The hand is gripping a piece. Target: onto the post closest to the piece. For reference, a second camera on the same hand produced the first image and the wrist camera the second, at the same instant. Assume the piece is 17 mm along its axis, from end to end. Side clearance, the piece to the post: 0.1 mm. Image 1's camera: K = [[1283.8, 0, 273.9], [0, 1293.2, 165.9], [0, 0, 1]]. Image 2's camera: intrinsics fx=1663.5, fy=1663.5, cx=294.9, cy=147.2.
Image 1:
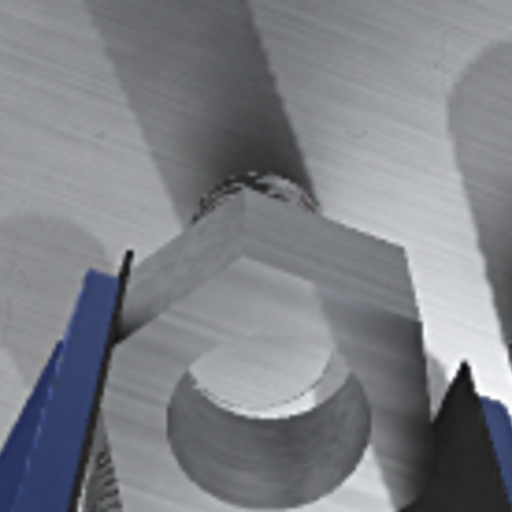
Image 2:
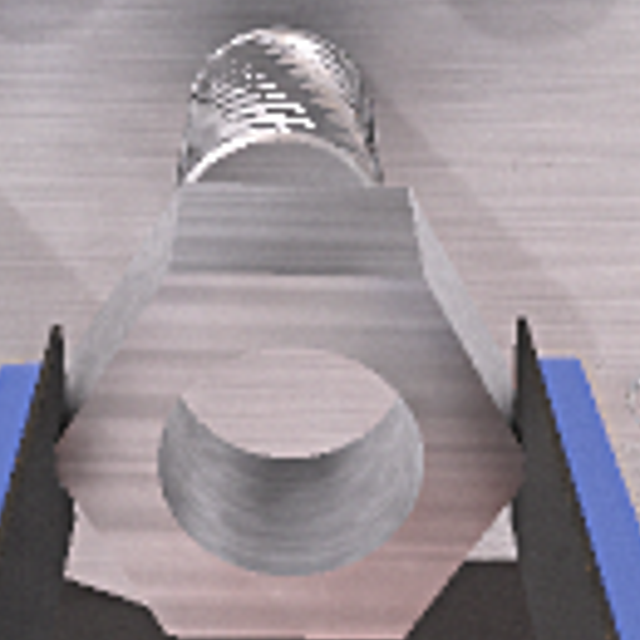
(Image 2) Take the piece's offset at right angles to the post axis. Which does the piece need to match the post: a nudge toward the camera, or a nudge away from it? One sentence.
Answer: It needs a nudge toward the camera.
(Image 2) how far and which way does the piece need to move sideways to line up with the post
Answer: 1.0 mm left
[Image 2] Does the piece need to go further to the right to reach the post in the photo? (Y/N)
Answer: N
